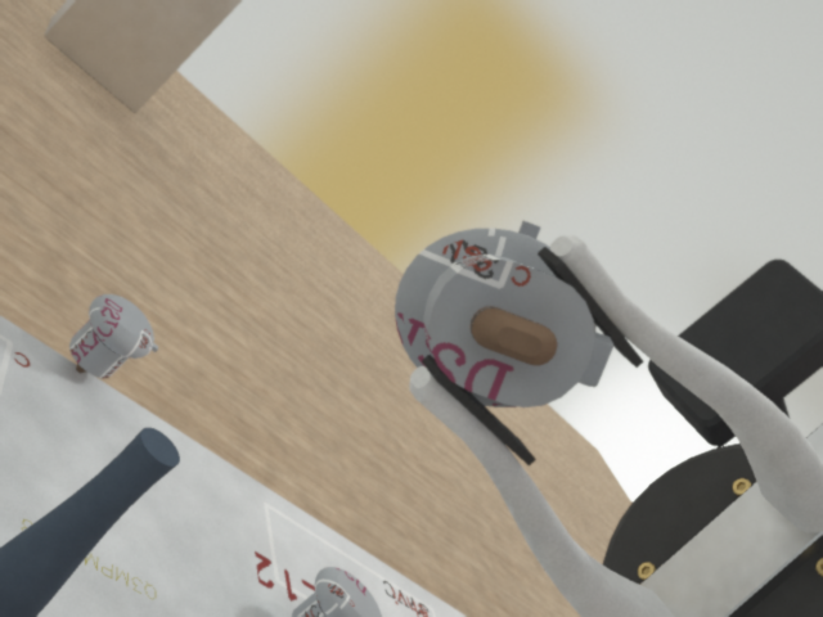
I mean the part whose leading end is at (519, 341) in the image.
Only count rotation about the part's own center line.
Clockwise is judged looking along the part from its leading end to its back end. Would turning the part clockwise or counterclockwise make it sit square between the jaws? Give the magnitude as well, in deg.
26 degrees clockwise
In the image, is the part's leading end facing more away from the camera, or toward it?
toward
